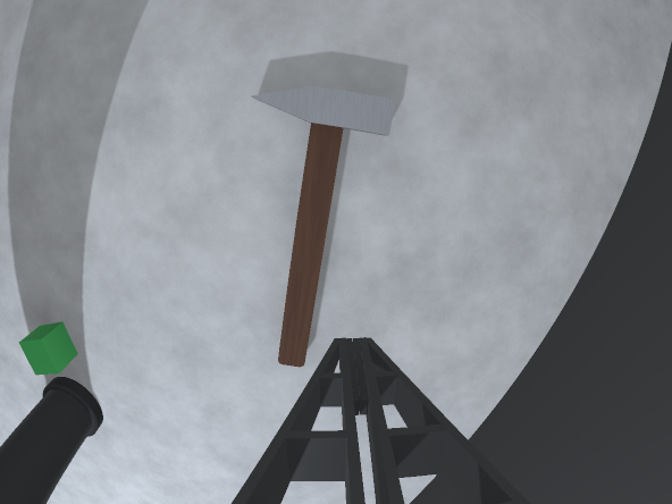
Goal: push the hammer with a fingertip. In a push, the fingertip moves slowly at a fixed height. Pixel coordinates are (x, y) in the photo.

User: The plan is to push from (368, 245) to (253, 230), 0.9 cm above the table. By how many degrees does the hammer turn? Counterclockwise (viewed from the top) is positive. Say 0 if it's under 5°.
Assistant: -35
